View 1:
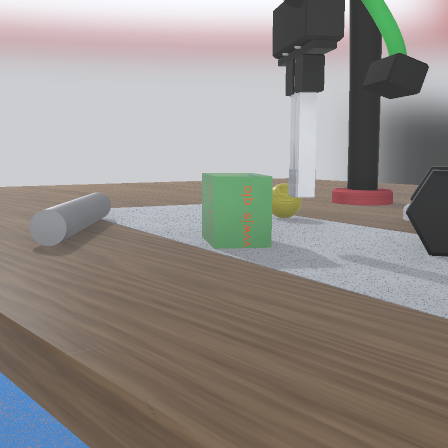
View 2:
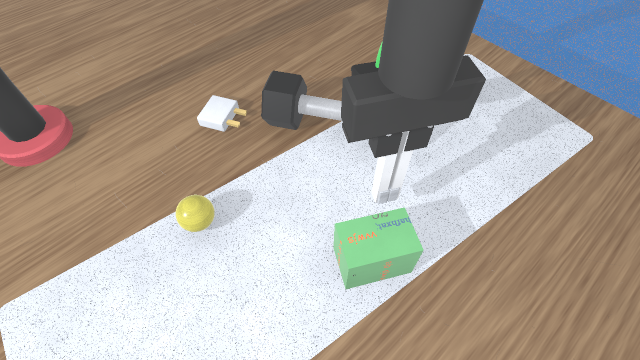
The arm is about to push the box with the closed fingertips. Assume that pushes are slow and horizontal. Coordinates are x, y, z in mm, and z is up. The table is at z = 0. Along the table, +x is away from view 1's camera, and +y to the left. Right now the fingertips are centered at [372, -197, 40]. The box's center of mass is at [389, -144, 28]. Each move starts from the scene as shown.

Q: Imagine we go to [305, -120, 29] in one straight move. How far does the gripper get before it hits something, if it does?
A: About 22 mm

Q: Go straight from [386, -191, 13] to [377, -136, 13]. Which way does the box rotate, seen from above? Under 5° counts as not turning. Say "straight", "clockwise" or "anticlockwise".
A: clockwise

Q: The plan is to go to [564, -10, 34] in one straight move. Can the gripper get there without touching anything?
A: No.

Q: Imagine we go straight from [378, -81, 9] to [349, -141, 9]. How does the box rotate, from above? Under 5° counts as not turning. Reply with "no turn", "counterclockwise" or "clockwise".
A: counterclockwise

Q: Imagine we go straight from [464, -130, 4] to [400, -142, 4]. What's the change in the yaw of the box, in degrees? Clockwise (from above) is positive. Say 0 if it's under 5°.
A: 0
